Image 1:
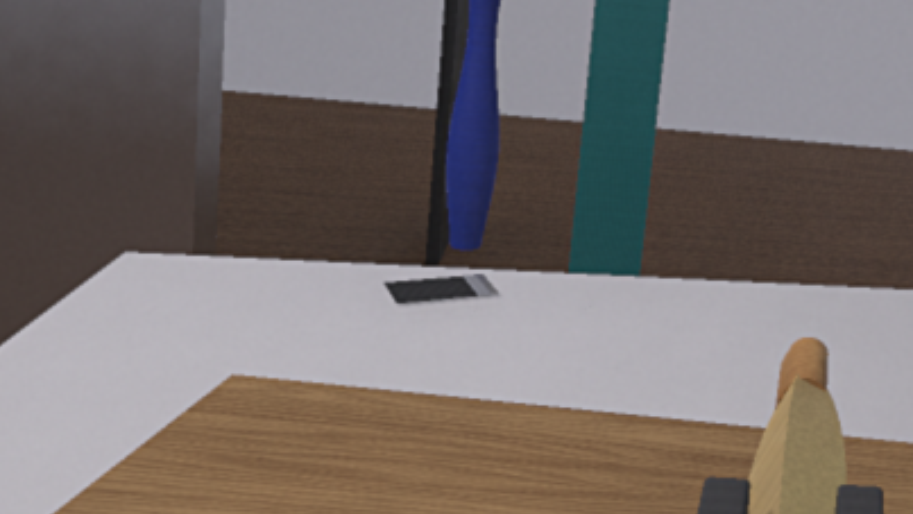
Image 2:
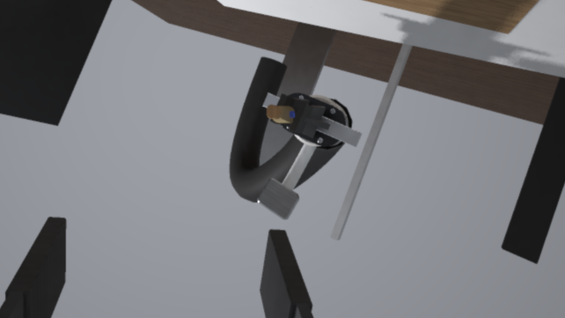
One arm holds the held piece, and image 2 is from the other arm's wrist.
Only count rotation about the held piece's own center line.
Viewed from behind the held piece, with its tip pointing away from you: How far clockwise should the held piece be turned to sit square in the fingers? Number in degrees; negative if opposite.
-25
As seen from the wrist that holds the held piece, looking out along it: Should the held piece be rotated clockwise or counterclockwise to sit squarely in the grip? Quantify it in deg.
25 degrees counterclockwise
